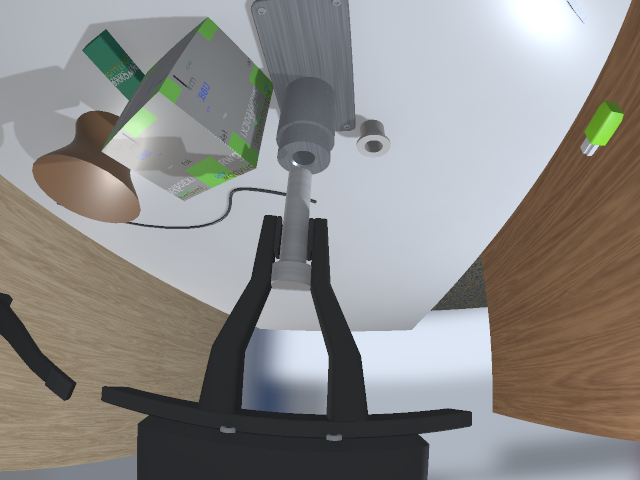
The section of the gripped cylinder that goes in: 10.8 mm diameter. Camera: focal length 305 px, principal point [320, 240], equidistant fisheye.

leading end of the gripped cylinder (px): [300, 173]
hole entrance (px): [303, 159]
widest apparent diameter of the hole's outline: 23 px
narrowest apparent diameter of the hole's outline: 14 px
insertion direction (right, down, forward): [0.04, -0.91, 0.41]
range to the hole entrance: 15.2 cm
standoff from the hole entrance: 11.3 mm
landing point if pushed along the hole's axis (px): [302, 154]
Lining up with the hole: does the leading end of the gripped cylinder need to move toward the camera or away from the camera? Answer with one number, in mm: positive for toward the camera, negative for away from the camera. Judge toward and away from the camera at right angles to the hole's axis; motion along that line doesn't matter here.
-3.6
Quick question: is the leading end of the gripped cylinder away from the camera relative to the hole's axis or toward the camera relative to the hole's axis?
toward
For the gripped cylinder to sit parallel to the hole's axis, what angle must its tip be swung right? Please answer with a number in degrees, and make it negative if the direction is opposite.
-0.2
